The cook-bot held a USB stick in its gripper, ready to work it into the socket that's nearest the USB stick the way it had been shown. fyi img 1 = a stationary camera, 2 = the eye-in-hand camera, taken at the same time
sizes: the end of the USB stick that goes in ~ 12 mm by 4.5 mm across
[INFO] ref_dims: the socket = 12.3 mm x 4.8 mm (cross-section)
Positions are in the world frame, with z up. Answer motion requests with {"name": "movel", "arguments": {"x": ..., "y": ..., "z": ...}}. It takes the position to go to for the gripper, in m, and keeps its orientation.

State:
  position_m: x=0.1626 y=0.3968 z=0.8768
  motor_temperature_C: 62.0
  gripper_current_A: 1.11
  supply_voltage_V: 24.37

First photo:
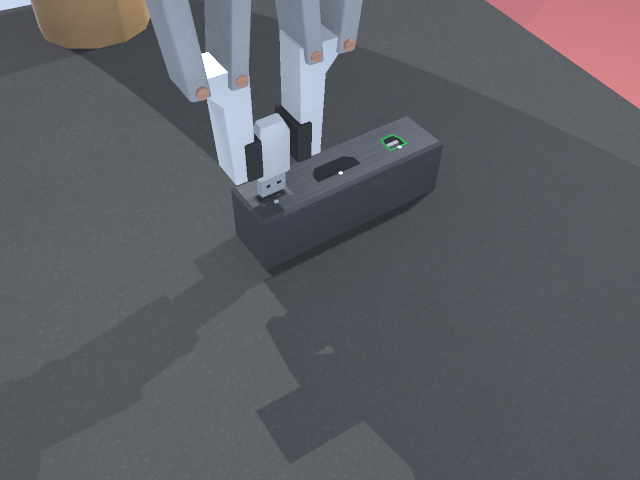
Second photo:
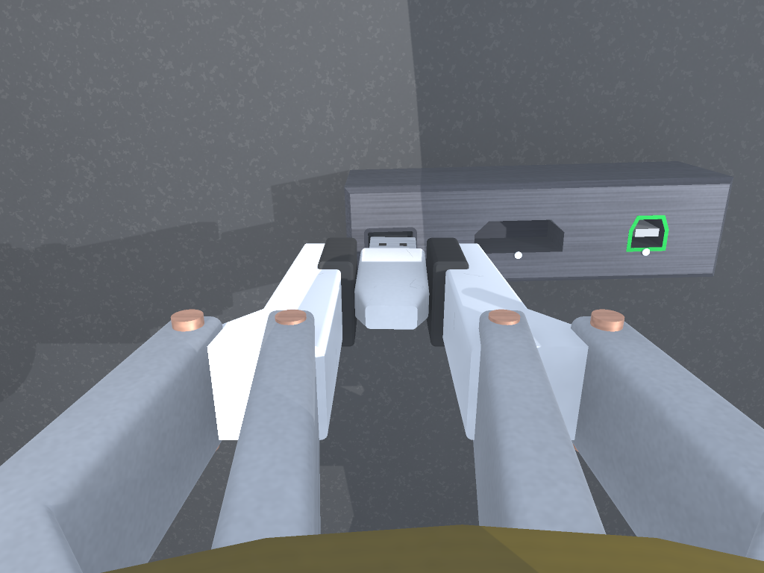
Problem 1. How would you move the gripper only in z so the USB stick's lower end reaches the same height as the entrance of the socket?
{"name": "movel", "arguments": {"x": 0.1626, "y": 0.3968, "z": 0.8736}}
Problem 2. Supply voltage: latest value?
24.37 V
